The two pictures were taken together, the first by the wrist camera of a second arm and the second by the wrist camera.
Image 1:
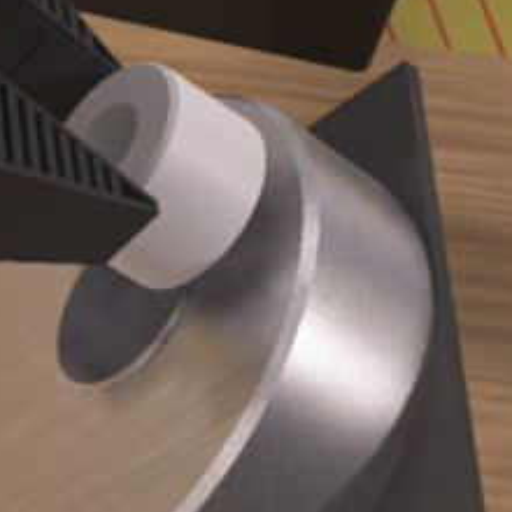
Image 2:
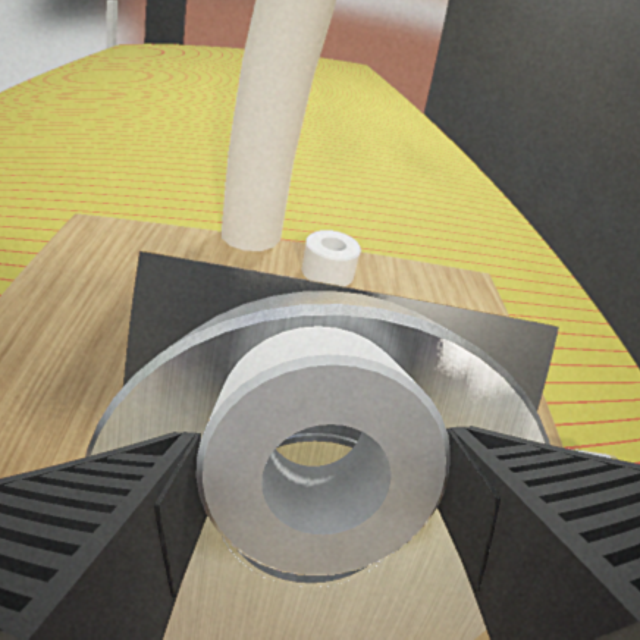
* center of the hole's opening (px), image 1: (122, 296)
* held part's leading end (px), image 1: (192, 202)
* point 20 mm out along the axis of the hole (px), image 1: (44, 246)
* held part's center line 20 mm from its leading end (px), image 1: (113, 151)
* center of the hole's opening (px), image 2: (312, 519)
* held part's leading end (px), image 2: (315, 423)
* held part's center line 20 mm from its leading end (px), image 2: (325, 474)
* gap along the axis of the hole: 5.5 mm
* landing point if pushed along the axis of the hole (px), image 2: (314, 413)
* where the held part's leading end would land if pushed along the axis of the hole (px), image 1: (214, 216)
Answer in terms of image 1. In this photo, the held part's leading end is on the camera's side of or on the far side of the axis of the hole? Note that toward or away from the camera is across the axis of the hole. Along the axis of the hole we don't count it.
camera's side
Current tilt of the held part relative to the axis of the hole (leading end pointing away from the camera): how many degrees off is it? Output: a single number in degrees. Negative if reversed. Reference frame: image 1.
3
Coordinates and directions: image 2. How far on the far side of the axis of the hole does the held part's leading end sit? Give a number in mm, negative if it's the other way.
-25.3
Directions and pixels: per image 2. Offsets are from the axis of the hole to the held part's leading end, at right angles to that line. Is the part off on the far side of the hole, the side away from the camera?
No
